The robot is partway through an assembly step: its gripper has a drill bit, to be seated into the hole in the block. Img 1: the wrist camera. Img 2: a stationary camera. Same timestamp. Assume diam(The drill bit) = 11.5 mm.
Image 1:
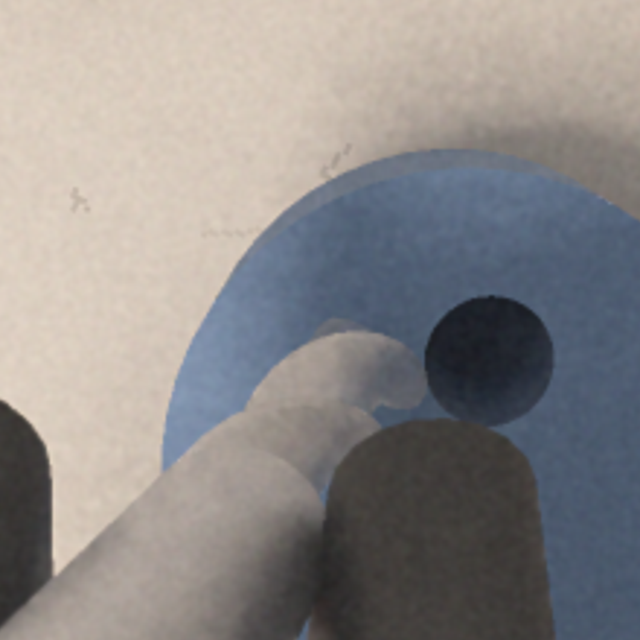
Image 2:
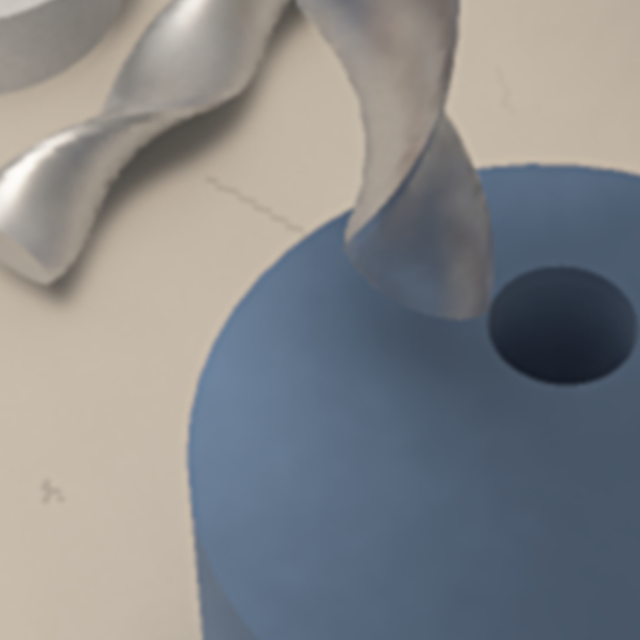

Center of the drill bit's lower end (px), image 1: (370, 363)
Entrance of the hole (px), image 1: (489, 362)
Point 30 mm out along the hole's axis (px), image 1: (514, 425)
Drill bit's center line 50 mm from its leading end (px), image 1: (275, 490)
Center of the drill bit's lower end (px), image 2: (425, 284)
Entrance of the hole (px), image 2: (562, 324)
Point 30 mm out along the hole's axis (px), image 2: (589, 69)
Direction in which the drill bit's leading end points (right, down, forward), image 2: [0.12, 0.58, 0.80]
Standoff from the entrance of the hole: 6 mm
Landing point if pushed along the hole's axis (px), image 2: (423, 331)
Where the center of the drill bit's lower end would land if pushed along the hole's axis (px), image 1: (370, 353)
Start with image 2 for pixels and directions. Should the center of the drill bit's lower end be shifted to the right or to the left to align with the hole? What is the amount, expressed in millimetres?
Right, 11 mm
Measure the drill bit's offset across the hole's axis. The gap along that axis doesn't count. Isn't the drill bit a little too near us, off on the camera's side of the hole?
Yes
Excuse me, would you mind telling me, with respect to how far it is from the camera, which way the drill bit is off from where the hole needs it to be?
Too near the camera
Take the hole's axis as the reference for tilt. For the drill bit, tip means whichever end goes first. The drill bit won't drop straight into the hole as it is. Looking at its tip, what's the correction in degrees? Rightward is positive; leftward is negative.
-7°
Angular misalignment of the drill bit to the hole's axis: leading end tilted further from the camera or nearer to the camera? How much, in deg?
Further, 1 degree
